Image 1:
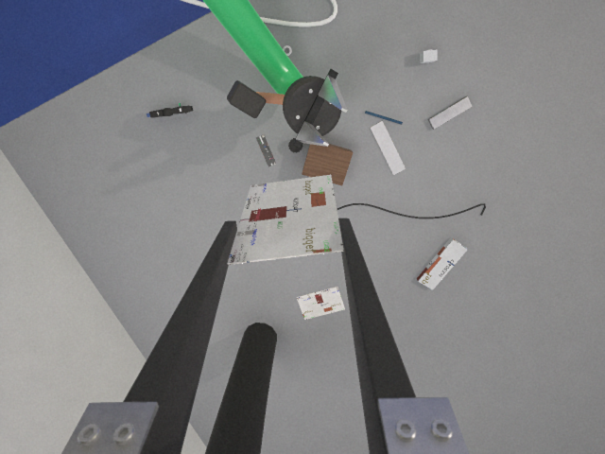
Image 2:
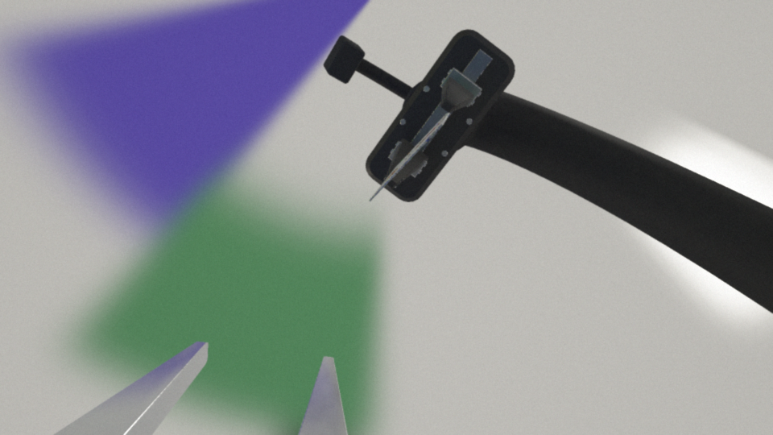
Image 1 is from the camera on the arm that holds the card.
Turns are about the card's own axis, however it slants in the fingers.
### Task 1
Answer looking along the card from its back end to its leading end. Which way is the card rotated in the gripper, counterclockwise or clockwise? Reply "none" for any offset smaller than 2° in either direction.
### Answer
Counterclockwise
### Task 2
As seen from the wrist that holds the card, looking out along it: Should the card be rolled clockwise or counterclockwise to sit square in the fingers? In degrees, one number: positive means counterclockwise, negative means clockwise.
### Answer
-6.6
